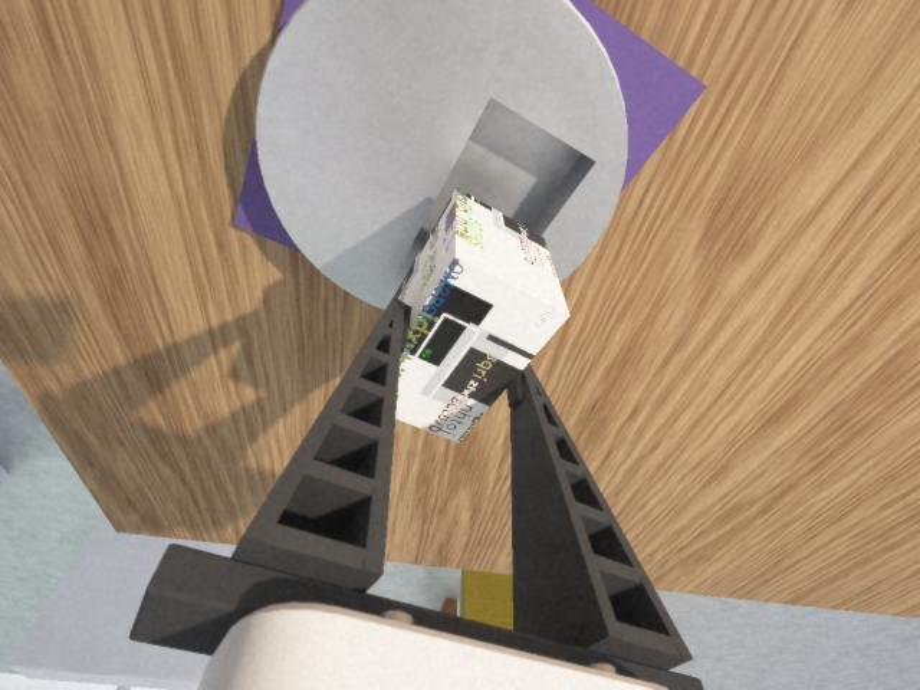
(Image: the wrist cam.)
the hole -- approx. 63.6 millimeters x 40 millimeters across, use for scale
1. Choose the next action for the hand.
Swing the grasped part's back end 5° further from the camera, pivoting on its leading end. Move the grasped part 12.2 mm to the right and 20.5 mm nearer to the camera. Then push it straight in.

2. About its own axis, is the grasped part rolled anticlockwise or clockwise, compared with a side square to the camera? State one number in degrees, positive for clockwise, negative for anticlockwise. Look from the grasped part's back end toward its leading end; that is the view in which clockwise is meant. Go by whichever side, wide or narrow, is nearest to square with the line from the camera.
30

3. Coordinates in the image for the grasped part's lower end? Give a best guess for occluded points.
(458, 279)

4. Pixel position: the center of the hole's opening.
(493, 212)

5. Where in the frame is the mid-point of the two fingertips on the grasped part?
(460, 336)

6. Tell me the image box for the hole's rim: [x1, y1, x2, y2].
[405, 97, 596, 298]

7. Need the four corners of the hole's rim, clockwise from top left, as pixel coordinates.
(490, 97), (596, 161), (495, 298), (405, 256)

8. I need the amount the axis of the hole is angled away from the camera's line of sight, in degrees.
27°

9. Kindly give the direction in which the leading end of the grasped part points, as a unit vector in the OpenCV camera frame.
[0.00, -0.61, 0.79]

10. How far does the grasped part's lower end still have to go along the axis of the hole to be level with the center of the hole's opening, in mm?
12.0 mm

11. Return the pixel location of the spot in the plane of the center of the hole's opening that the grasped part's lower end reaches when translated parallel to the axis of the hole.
(459, 262)

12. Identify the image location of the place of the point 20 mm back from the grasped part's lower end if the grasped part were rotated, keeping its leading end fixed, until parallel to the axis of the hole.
(456, 313)
